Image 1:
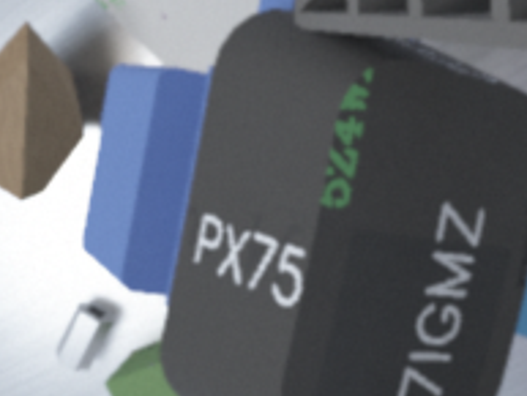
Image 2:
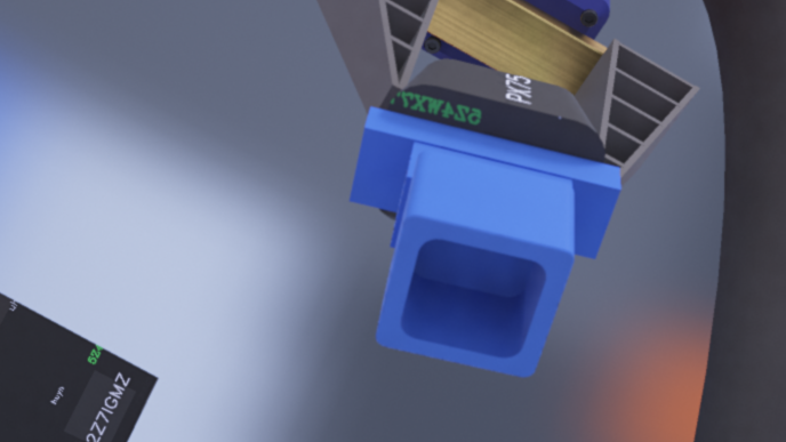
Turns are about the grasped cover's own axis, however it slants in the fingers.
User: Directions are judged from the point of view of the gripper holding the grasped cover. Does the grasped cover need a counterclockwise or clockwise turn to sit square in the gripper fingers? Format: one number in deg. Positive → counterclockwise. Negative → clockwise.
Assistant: +16

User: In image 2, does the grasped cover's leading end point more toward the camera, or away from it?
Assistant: toward

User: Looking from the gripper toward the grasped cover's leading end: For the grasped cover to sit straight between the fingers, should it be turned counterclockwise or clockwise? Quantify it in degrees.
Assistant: counterclockwise, 16°

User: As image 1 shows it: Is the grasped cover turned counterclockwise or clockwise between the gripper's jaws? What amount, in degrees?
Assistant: clockwise, 16°
